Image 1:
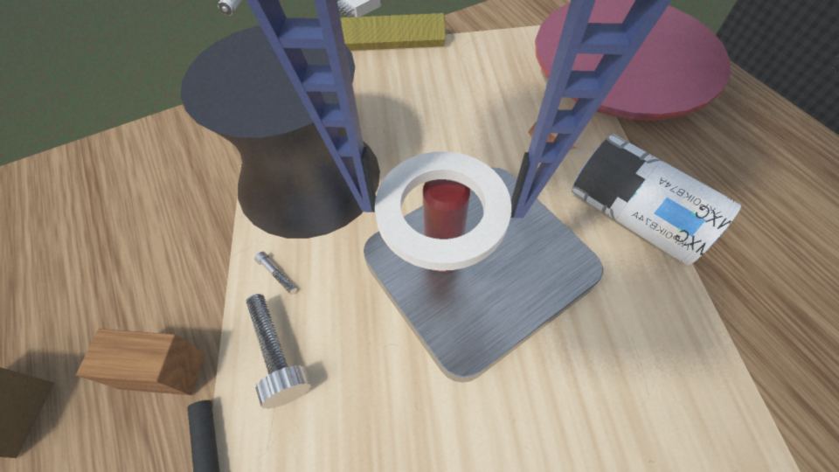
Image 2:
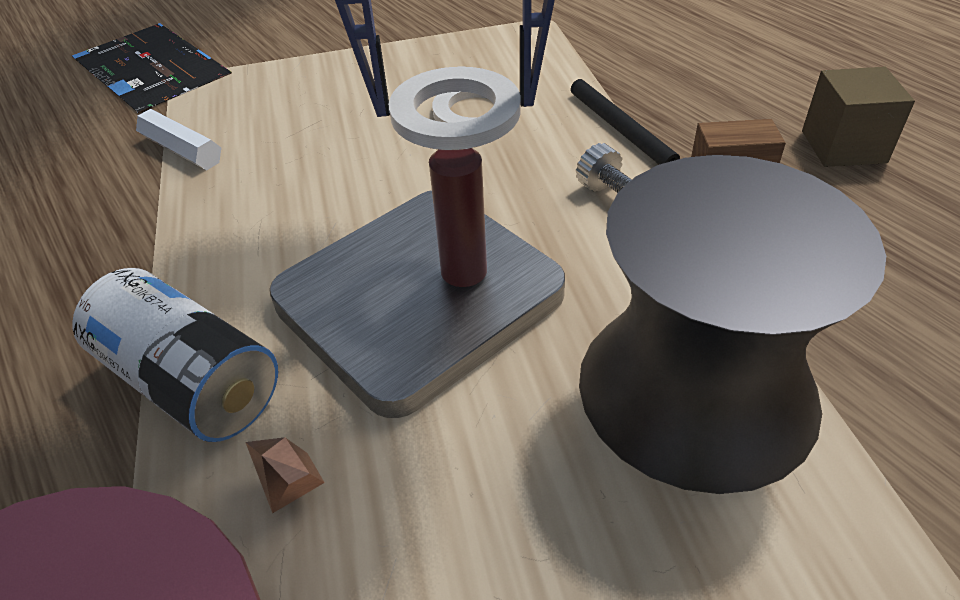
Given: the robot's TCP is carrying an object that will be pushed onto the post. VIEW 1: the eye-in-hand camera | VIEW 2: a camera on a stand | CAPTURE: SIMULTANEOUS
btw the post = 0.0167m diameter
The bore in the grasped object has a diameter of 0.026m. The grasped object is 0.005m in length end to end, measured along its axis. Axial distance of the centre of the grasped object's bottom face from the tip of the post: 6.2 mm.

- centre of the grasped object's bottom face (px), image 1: (442, 211)
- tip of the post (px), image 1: (446, 187)
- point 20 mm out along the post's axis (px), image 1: (448, 147)
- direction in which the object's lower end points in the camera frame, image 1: [0.02, 0.51, 0.86]
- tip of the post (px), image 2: (454, 155)
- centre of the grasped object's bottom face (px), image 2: (455, 113)
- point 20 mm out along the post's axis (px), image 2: (450, 98)
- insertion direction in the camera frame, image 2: [0.04, 0.69, 0.72]
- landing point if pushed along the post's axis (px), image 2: (456, 129)
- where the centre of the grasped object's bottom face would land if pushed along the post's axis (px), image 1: (441, 222)
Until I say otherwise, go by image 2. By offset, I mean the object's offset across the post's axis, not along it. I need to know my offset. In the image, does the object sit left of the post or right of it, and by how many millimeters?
Right of it, 1 mm
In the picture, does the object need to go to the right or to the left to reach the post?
It needs to go to the left.
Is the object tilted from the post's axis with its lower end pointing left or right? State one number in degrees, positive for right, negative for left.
0.0
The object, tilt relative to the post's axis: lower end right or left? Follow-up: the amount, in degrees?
0.0 degrees
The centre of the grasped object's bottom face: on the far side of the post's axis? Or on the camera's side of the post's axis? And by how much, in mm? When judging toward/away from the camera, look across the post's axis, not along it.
14 mm to the far side
